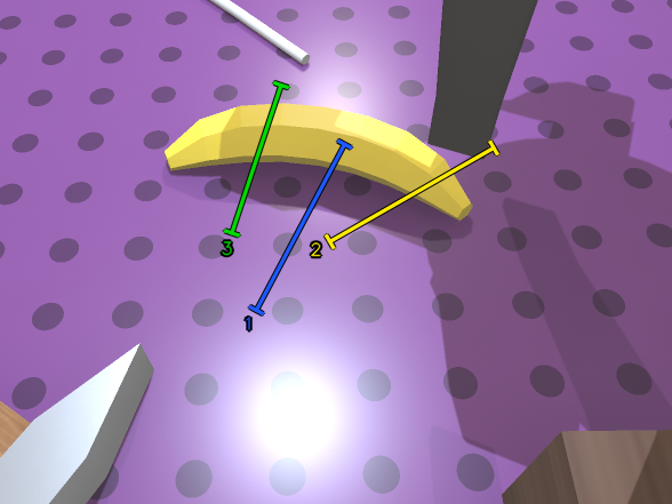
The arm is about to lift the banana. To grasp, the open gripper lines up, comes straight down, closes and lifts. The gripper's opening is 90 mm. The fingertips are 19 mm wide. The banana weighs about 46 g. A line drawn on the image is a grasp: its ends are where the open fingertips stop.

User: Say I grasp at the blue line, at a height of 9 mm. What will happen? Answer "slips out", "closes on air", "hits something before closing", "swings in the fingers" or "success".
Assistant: hits something before closing
